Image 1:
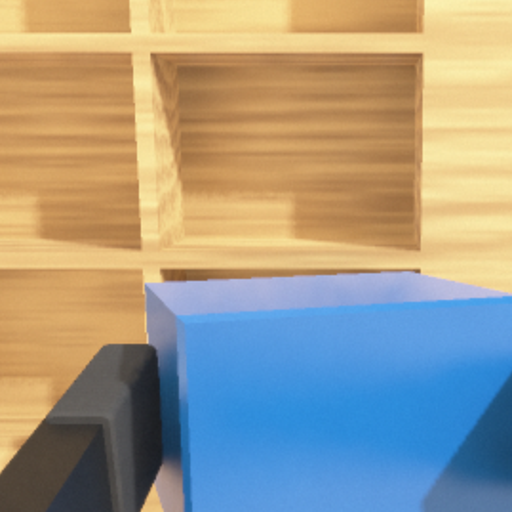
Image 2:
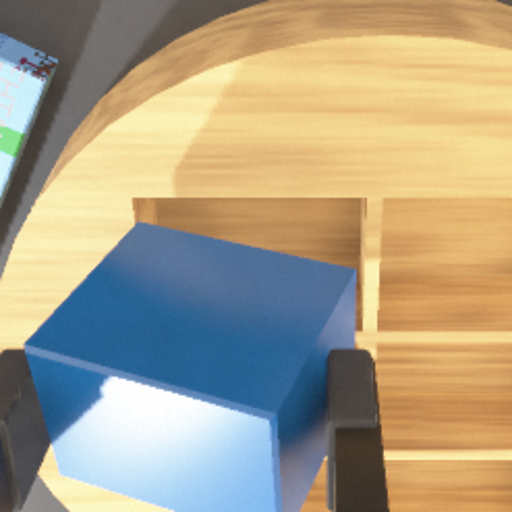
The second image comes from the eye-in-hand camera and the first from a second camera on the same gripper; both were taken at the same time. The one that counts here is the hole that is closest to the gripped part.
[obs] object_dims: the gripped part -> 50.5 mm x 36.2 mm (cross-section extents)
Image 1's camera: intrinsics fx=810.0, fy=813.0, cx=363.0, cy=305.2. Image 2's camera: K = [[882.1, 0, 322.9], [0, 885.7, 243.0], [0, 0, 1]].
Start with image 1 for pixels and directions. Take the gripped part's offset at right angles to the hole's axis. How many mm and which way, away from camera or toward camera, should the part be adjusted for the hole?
1.2 mm away from the camera.

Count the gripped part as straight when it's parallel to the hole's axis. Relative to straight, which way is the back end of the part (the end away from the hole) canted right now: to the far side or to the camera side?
Camera side

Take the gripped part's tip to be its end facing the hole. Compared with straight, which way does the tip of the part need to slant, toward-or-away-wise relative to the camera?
Toward the camera

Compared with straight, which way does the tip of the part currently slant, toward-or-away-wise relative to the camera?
Away from the camera

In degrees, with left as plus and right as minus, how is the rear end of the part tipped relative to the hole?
-18°

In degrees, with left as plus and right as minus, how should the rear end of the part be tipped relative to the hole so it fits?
+18°

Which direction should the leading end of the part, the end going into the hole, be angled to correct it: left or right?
right
